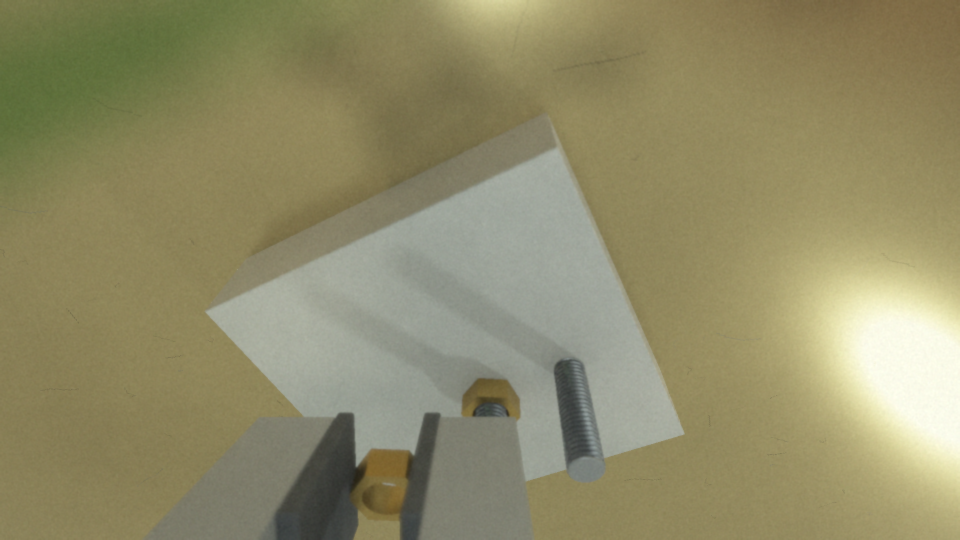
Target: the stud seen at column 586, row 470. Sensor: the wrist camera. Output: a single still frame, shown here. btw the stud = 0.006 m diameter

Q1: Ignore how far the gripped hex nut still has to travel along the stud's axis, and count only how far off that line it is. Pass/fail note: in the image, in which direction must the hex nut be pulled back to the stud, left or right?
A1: Right

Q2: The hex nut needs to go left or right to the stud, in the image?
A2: Right

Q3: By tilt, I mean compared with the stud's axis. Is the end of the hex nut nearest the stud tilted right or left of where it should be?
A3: left

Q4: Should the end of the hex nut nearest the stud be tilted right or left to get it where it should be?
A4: right

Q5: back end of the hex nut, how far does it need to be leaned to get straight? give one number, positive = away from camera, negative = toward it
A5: +2°

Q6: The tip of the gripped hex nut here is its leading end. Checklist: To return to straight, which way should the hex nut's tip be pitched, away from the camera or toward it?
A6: The tip should be pitched 2° toward the camera.
